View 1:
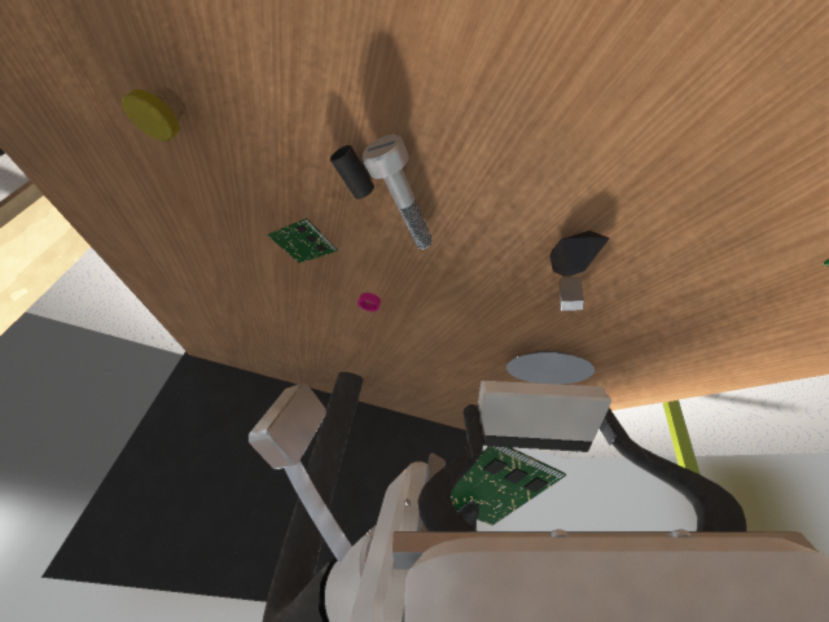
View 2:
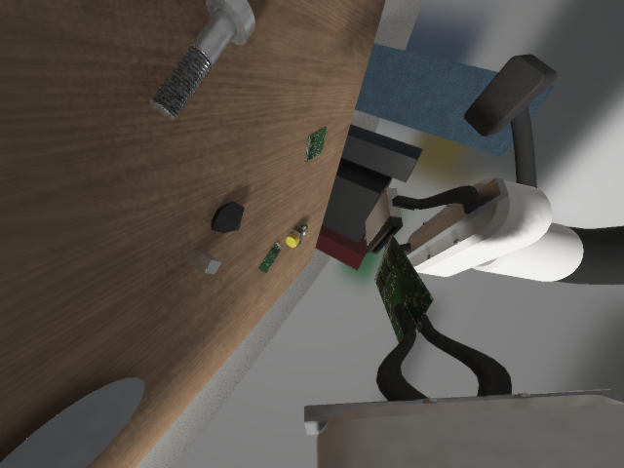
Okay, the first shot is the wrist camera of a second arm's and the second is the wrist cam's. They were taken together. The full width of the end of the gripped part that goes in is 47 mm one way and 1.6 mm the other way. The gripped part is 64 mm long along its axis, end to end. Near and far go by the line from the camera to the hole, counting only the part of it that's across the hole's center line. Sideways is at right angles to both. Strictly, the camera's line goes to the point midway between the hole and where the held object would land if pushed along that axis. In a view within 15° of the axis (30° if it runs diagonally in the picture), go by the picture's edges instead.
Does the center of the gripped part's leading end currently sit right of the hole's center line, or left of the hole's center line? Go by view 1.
right
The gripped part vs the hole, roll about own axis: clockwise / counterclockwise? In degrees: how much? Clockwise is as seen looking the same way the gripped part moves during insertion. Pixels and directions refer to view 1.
clockwise, 1°
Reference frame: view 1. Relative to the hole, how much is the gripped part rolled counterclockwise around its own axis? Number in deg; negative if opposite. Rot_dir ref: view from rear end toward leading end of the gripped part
-1
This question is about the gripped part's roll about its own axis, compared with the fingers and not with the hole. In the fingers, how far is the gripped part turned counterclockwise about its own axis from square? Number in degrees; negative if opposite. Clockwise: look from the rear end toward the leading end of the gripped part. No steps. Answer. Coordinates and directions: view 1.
-9
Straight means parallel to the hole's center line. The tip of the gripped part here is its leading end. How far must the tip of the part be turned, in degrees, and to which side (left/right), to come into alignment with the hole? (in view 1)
26 degrees, left
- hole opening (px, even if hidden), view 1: (529, 440)
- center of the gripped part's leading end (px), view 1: (532, 458)
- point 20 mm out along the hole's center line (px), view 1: (521, 465)
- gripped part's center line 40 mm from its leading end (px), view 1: (485, 494)
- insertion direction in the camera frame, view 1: [0.00, -0.87, -0.49]
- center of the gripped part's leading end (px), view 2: (382, 258)
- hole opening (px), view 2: (383, 241)
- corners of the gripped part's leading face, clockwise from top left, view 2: (390, 234), (392, 234), (376, 278), (374, 278)
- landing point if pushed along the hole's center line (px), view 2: (381, 243)
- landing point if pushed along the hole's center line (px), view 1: (537, 441)
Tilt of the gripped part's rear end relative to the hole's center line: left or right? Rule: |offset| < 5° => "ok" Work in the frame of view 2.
right
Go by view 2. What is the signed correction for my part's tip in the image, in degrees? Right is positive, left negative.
13°
